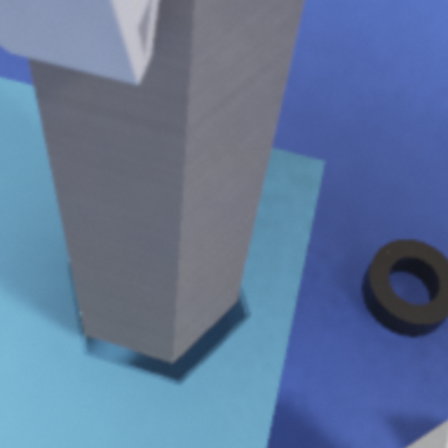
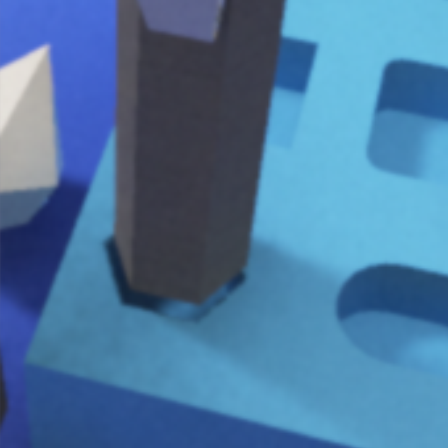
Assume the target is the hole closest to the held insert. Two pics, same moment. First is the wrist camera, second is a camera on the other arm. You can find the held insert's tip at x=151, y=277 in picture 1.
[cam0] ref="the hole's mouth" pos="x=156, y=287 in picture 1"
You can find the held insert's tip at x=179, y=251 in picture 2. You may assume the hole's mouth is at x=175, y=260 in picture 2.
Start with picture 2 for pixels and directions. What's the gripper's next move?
Move the held insert 1.1 mm to the left. Then push it straight in.

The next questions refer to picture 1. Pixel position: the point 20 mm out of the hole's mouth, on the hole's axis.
x=157, y=247

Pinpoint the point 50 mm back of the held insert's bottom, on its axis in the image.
x=151, y=154

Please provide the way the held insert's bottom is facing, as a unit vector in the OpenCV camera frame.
[0.01, 0.60, 0.80]

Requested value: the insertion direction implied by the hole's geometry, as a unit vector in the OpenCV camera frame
[0.01, 0.61, 0.80]

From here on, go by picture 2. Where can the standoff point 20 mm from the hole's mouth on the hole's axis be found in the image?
x=178, y=214

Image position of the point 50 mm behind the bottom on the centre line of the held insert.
x=189, y=126

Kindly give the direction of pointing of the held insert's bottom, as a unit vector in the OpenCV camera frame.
[0.00, 0.65, 0.76]

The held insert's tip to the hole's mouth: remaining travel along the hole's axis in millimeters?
4.4 mm

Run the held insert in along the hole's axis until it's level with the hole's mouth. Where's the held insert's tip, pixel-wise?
x=179, y=261

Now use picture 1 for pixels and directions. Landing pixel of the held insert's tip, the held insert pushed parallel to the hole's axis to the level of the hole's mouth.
x=151, y=285
